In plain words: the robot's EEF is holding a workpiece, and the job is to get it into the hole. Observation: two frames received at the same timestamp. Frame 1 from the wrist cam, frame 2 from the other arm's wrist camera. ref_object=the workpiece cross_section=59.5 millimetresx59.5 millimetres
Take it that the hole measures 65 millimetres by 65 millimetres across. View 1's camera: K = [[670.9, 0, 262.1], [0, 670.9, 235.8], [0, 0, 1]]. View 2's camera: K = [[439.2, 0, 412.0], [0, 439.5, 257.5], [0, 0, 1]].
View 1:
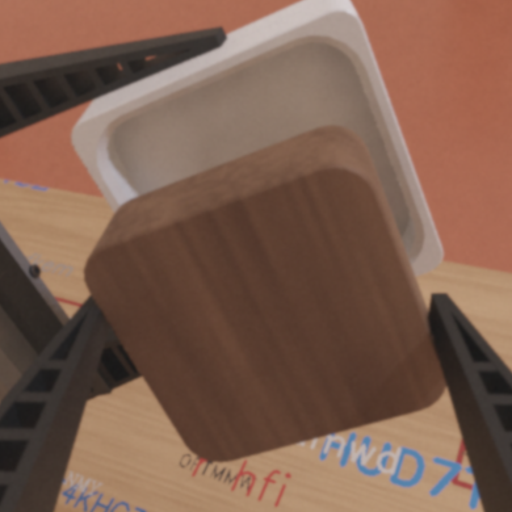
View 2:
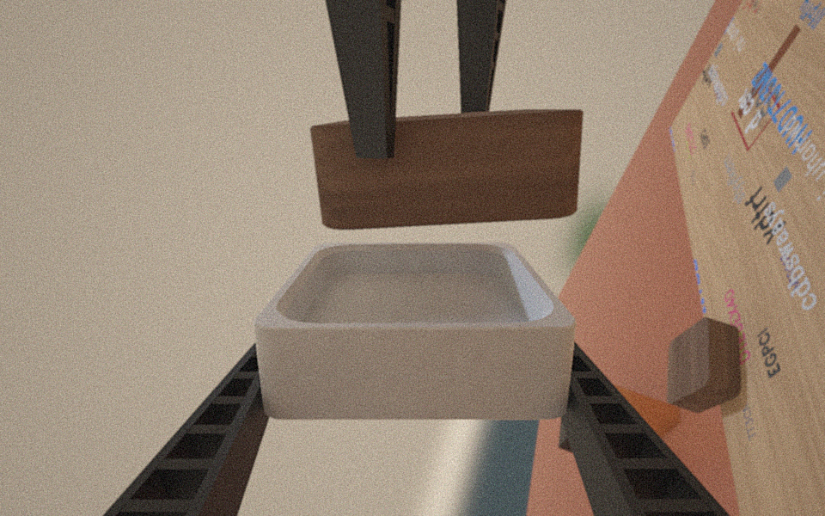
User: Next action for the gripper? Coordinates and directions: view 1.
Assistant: Tilt the workpiece's back end 3° right and 2° farther from the camera, pivoting on its leading end. Shift the workpiece 2.3 mm left and 7.8 mm closer to the camera. Then slide it straight in.
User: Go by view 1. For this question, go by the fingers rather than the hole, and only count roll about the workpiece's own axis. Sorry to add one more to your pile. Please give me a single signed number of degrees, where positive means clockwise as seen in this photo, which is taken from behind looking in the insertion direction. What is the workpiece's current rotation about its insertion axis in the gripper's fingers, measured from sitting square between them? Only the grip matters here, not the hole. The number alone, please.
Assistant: -23
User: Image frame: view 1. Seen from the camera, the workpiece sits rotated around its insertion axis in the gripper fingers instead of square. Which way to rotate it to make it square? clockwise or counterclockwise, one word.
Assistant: clockwise
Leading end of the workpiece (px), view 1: (274, 276)
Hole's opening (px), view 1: (265, 201)
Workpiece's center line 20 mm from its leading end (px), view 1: (270, 327)
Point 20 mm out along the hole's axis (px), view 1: (264, 241)
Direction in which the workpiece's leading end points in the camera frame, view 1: [0.06, -0.46, 0.88]
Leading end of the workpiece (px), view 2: (442, 198)
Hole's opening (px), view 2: (414, 273)
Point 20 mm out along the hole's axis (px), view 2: (414, 207)
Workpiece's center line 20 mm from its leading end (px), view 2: (440, 125)
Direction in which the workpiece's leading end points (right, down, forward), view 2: [0.06, 0.95, 0.32]
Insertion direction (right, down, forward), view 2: [0.00, 0.96, 0.29]
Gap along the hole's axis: 22.6 mm
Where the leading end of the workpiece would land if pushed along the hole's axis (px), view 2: (441, 274)
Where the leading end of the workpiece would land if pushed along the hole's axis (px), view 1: (274, 228)
